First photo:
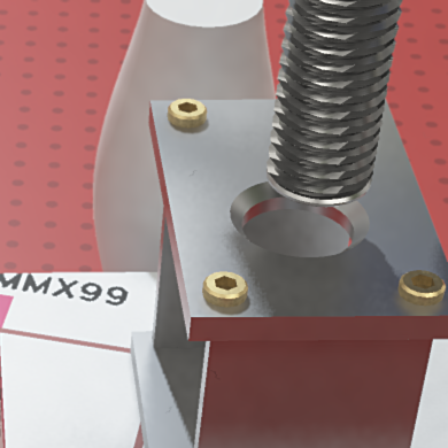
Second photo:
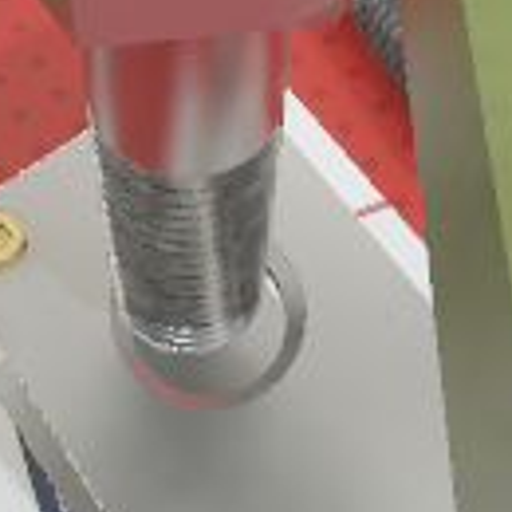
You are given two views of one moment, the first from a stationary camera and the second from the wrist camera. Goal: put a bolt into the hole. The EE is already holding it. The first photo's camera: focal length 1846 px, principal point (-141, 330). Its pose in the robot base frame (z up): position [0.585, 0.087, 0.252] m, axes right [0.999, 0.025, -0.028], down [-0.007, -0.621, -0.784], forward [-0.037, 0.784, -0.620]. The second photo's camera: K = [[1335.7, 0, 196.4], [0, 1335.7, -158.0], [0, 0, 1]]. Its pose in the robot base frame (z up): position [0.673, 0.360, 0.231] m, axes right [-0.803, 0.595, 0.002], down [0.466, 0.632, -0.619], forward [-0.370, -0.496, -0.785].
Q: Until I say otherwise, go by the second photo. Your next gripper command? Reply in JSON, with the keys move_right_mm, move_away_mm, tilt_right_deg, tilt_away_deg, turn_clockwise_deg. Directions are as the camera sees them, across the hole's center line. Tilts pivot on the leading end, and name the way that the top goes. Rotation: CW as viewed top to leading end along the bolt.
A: {"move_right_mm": 2.1, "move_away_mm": -0.1, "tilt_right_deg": 0, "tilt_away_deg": 0, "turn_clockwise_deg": 0}
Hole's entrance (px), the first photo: (299, 217)
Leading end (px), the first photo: (317, 179)
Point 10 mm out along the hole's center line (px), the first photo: (307, 162)
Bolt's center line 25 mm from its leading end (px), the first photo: (340, 32)
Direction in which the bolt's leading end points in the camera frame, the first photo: [0.03, 0.78, 0.62]
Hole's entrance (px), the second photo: (208, 307)
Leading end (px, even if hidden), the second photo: (187, 280)
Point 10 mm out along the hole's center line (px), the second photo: (208, 273)
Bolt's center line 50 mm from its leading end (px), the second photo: (185, 31)
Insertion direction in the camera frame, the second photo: [0.00, 0.62, 0.79]
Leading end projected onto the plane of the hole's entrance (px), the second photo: (188, 306)
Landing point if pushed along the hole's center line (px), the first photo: (311, 222)
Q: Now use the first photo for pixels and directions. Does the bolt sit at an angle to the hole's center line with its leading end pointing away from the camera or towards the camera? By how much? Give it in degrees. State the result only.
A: 0°
